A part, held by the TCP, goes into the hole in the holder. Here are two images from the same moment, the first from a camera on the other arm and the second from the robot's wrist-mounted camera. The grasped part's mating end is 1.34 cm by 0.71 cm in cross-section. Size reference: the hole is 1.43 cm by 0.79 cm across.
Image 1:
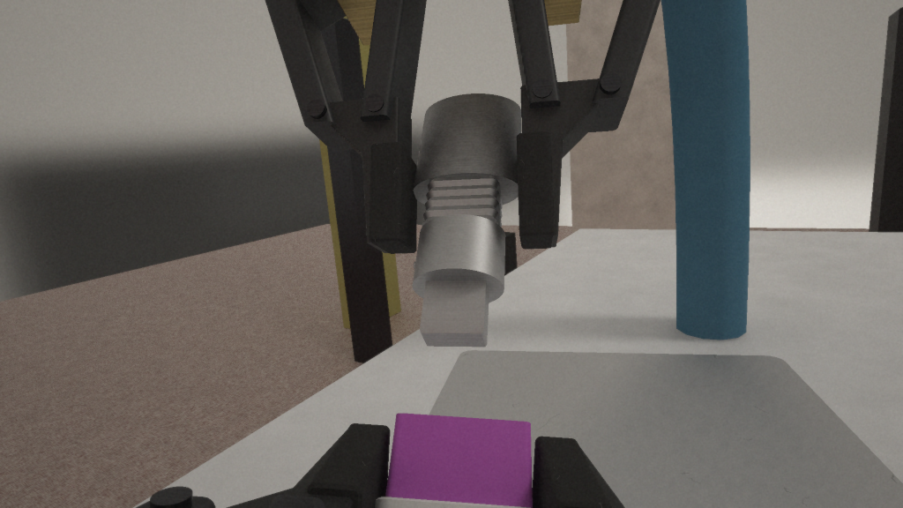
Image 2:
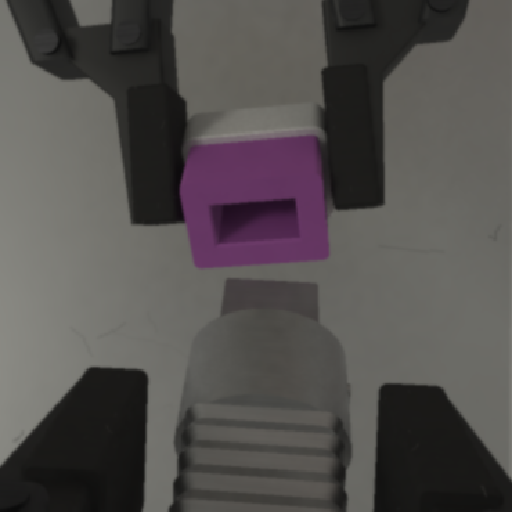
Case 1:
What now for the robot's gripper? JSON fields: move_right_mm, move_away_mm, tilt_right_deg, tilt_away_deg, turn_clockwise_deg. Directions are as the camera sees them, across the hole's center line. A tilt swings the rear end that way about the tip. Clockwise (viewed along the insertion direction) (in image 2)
{"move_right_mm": -3.0, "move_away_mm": -0.4, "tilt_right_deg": 1, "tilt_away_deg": 1, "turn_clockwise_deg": -9}
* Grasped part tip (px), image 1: (453, 340)
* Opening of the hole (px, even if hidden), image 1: (462, 430)
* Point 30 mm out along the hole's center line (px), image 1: (470, 292)
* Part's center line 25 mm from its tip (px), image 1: (461, 243)
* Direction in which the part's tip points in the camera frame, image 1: [-0.08, 0.83, -0.55]
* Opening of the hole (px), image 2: (255, 223)
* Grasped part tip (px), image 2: (270, 298)
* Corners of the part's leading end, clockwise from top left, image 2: (228, 277), (315, 282), (312, 319), (227, 313)
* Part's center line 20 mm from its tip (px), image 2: (265, 402)
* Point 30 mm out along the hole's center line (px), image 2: (246, 350)
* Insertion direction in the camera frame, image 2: [0.06, -0.44, 0.90]
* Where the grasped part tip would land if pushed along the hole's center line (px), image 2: (273, 226)
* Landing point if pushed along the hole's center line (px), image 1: (447, 430)
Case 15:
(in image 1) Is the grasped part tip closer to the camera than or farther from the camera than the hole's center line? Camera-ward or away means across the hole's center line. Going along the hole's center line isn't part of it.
Farther
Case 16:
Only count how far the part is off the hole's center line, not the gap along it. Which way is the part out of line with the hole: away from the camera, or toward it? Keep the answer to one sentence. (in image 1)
It is out of line away from the camera.
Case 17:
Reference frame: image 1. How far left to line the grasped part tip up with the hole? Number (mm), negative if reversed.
-2.9
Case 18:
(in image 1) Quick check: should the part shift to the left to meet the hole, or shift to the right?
It should shift to the right.
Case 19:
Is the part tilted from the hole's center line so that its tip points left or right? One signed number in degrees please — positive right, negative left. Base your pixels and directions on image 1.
-1
